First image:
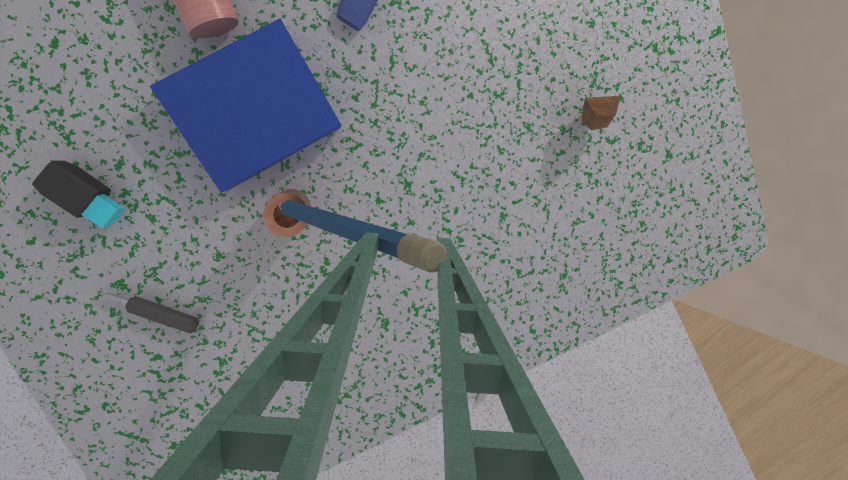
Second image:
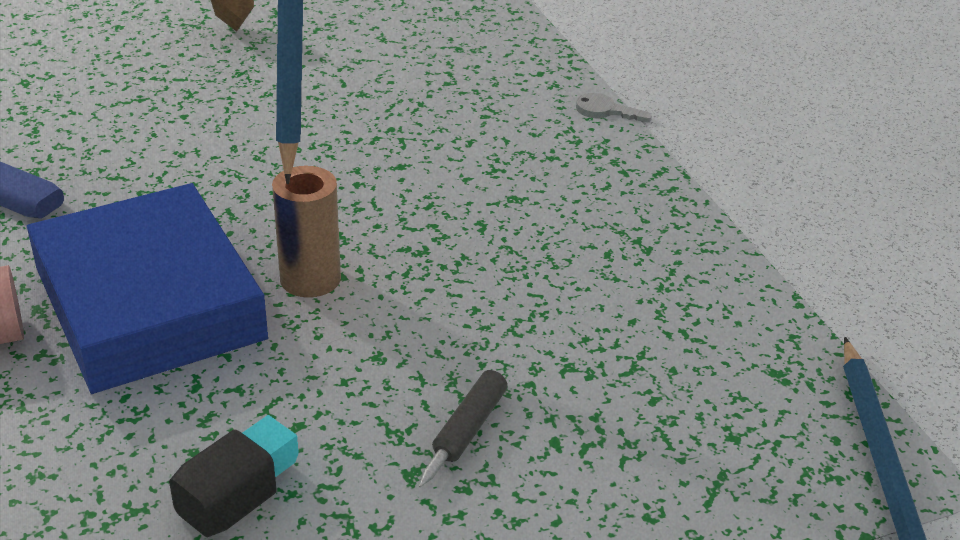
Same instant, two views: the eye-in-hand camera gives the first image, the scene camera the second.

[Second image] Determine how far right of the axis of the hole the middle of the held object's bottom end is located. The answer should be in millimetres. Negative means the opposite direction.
-6.2
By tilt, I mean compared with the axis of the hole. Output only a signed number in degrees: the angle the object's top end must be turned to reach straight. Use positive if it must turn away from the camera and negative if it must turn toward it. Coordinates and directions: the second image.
-21
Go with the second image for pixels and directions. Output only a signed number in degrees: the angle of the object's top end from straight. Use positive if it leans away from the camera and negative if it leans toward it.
21
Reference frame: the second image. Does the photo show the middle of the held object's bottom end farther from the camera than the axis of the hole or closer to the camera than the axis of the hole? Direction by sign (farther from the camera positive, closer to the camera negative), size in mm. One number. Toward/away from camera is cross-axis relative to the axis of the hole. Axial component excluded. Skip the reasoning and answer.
-2.5
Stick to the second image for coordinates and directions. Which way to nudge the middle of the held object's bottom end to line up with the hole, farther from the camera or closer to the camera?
Farther
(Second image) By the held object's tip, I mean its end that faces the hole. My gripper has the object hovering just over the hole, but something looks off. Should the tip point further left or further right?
Further right.
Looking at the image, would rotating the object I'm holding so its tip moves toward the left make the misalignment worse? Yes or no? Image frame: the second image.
Yes
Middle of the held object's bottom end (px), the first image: [279, 205]
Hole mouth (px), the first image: [286, 215]
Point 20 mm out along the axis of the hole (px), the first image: [283, 219]
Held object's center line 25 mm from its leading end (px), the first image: [294, 210]
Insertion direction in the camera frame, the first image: [-0.21, -0.16, 0.96]
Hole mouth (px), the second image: [304, 183]
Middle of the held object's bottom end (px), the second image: [287, 184]
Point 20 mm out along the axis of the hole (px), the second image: [301, 137]
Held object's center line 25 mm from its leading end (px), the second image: [288, 117]
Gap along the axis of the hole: 1.8 mm
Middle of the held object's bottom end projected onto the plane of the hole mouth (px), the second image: [287, 188]
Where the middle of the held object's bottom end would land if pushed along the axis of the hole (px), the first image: [279, 204]
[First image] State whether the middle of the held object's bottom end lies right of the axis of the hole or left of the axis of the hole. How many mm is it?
3.4 mm left
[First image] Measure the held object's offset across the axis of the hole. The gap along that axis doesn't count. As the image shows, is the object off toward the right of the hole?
No
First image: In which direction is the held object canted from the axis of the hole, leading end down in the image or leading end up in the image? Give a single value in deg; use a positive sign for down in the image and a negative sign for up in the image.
-1
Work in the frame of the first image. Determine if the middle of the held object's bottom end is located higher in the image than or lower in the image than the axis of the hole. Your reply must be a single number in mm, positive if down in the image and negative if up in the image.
-5.8
